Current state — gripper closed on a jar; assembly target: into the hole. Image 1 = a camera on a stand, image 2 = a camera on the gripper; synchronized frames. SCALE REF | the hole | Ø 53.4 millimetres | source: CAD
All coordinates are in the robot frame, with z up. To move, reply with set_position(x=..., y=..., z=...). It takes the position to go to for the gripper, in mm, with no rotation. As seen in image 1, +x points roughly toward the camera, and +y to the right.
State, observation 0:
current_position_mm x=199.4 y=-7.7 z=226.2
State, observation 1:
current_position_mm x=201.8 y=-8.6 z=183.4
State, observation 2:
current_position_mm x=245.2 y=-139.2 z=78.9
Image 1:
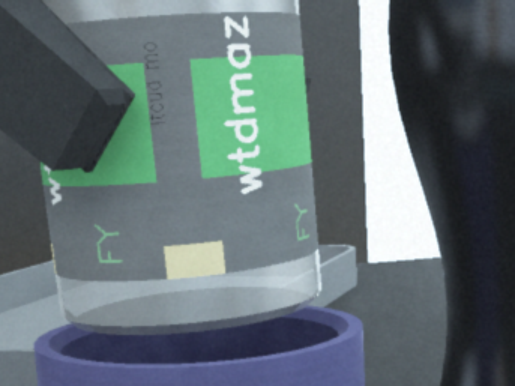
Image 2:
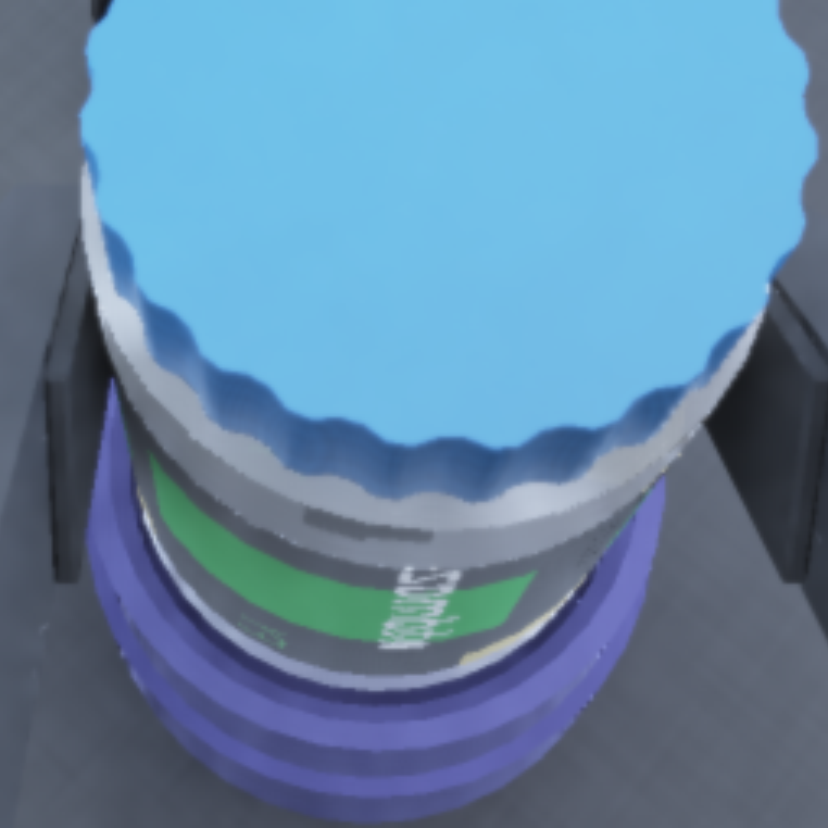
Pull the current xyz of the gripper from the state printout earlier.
x=245.2 y=-139.2 z=78.9
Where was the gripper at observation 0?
x=199.4 y=-7.7 z=226.2
